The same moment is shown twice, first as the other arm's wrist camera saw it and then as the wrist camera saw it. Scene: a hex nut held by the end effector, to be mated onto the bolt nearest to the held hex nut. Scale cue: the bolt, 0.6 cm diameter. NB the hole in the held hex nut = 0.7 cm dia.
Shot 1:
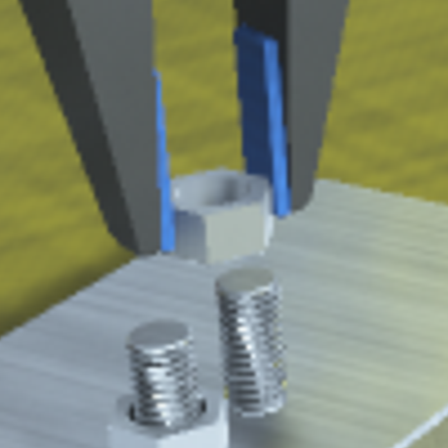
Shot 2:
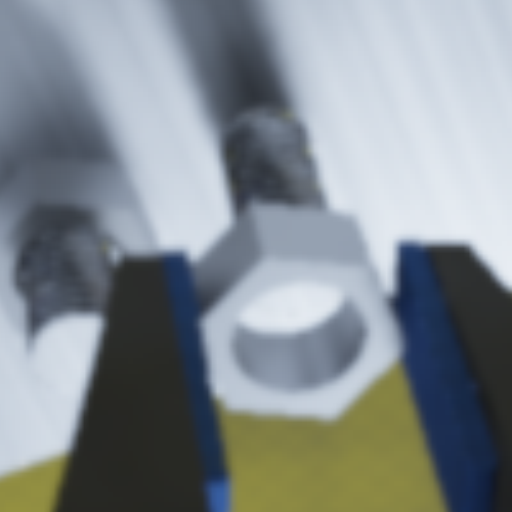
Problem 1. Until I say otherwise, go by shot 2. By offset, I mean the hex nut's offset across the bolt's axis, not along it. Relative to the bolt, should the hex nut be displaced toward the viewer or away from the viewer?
Away from the viewer
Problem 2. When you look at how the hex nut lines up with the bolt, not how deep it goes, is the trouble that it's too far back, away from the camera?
No
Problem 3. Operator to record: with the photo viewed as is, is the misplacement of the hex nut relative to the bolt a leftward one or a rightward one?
Leftward
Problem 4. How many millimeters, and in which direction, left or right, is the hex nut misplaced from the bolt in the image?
0.7 mm, left
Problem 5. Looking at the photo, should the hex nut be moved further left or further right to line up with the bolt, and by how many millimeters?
Further right, 0.7 mm
